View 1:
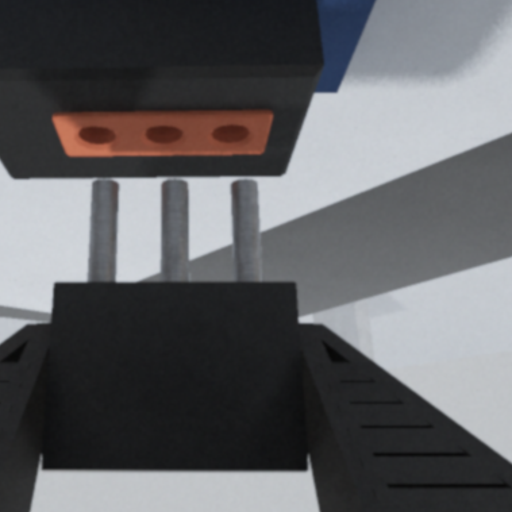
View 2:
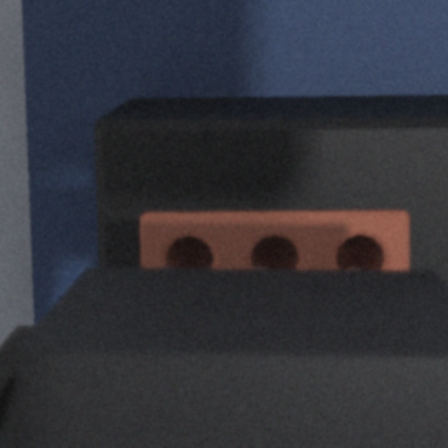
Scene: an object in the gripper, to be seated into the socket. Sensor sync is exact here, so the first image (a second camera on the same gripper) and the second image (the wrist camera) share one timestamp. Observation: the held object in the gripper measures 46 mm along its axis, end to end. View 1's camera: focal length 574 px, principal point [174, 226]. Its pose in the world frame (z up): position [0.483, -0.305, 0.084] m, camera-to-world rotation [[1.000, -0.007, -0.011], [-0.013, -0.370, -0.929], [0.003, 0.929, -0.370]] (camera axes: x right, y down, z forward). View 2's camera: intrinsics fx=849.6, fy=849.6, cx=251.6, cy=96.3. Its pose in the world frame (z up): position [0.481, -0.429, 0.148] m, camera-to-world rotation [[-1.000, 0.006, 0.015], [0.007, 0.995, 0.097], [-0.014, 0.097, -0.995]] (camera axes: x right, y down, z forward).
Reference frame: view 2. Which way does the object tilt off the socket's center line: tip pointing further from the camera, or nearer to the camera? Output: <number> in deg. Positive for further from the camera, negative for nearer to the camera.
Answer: +4
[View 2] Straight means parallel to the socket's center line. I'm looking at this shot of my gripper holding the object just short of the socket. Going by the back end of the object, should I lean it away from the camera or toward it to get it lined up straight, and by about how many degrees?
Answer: Away from the camera, 4°
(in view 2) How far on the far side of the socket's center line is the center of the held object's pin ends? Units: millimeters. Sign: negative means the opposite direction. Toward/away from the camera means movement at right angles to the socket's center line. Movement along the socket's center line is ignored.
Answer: +0.4
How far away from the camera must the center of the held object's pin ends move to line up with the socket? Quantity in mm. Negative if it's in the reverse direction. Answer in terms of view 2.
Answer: -0.4
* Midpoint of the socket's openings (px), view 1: [163, 137]
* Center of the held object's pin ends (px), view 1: [174, 183]
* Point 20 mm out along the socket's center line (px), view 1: [163, 242]
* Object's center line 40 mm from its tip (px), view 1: [174, 428]
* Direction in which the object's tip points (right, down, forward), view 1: [0.00, -0.95, 0.31]
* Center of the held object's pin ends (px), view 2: [260, 284]
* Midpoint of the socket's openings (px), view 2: [274, 260]
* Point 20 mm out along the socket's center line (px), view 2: [276, 309]
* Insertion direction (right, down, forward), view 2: [0.01, -0.10, 1.00]
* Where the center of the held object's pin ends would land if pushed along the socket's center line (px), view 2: [260, 263]
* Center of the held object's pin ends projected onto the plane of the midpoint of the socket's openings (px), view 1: [174, 136]
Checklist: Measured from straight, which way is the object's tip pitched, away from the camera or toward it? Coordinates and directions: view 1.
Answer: The tip is pitched 4° toward the camera.
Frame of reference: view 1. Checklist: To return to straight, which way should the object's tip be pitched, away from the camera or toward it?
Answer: The tip should be pitched 4° away from the camera.
